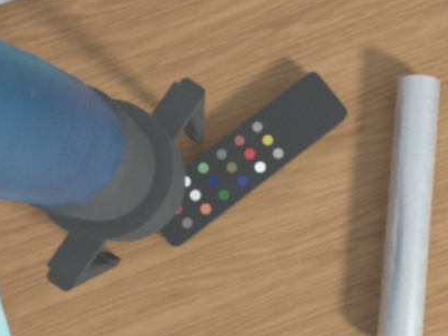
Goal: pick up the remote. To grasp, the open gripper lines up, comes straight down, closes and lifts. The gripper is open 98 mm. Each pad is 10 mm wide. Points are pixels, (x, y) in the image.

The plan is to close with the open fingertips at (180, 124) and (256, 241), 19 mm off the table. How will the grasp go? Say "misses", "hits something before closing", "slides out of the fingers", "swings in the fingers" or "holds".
misses
